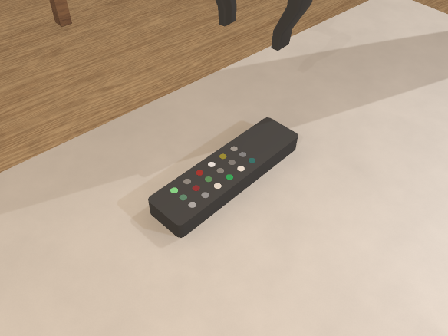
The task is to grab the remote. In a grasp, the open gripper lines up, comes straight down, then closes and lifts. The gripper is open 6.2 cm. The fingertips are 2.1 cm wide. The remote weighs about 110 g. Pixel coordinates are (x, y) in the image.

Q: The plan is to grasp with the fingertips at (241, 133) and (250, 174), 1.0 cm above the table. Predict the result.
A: A finger hits the remote on the way in.
